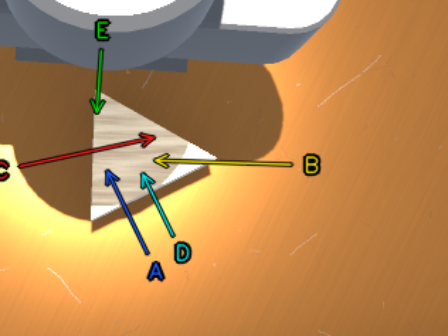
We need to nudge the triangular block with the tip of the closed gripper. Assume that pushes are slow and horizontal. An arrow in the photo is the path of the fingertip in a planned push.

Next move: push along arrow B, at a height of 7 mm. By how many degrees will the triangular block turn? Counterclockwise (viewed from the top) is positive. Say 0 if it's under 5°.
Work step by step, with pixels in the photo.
The push goes from (291, 164) to (155, 160).
In the photo, it goes mostly left.
The center of mass is at (132, 158).
The push's line passes through the center of mass.
Pushing left, through the center of mass, slides it with almost no turn.
Answer: 0
